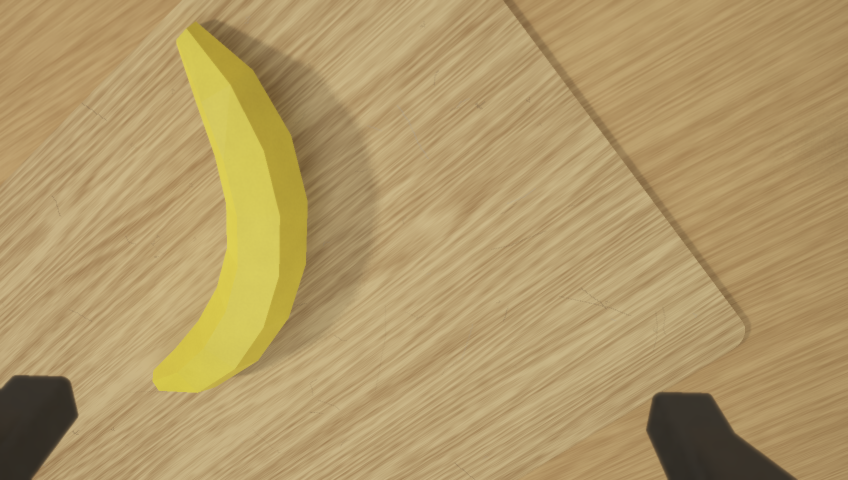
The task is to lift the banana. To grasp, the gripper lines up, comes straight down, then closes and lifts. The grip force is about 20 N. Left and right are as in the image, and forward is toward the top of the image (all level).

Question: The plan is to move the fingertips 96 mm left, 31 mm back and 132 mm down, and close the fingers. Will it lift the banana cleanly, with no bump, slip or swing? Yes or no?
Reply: No
